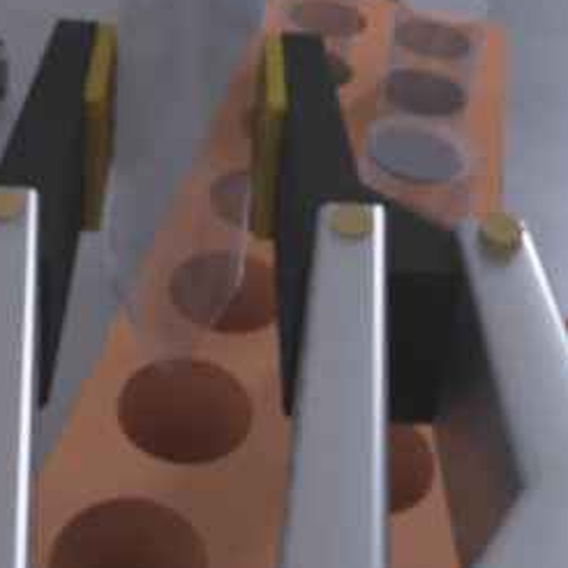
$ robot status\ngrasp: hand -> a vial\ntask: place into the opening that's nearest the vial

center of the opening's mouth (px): [185, 408]
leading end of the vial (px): [169, 359]
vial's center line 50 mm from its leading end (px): [187, 75]
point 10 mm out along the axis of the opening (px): [191, 359]

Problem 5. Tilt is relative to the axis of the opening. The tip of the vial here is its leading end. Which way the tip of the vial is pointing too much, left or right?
It points too much to the right.

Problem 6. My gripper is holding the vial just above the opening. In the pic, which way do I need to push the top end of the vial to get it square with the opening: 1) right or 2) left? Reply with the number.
1

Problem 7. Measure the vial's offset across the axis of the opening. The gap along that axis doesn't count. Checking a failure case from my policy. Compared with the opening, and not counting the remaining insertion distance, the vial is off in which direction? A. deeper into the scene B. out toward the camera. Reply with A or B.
B

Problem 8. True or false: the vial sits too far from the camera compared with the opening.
False

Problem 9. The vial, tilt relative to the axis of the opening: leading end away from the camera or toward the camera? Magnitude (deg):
away, 2°

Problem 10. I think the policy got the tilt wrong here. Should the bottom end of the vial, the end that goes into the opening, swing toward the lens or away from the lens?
toward
